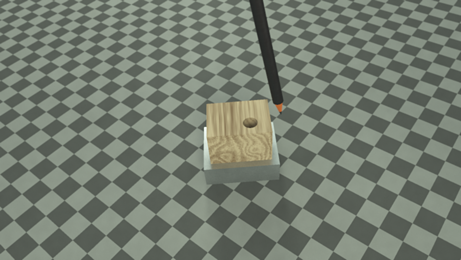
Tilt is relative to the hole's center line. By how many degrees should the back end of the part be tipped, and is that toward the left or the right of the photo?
10.4°, toward the right.

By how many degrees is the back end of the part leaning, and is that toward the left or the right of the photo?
10.4°, toward the left.

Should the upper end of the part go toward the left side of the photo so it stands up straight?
No

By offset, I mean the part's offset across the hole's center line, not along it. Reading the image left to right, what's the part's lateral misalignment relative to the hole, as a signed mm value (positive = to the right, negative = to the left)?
+23 mm
